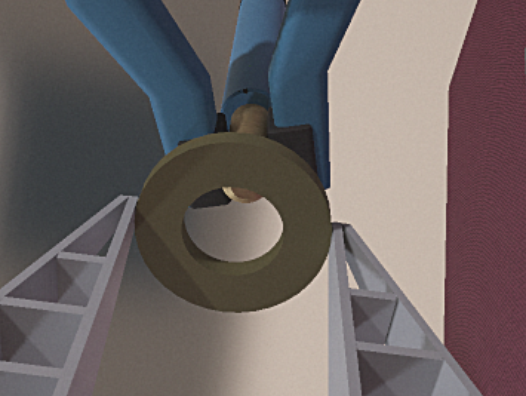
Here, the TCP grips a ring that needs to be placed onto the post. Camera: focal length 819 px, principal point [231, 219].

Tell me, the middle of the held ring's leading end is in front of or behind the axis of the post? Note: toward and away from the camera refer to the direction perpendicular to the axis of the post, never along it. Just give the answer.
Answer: Behind
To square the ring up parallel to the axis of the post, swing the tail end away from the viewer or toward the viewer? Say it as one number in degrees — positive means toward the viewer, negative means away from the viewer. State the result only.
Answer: 0
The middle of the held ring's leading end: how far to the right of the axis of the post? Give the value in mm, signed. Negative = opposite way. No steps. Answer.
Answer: -1.3
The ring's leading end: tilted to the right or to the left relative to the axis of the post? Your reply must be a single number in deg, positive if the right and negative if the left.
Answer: 0
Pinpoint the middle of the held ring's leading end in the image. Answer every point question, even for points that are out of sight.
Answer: [234, 219]
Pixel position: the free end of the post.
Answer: [244, 187]
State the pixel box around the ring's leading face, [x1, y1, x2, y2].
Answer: [138, 131, 330, 298]
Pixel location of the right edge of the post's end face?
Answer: [258, 188]
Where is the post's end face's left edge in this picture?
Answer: [231, 185]
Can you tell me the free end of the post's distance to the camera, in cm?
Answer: 15.7 cm
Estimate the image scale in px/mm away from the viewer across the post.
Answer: 4.6
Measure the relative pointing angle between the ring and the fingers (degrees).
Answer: 5°
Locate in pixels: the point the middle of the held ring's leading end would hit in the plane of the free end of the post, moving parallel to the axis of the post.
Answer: [235, 206]
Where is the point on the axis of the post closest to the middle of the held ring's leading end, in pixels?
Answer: [243, 199]
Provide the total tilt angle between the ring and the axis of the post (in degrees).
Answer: 0°
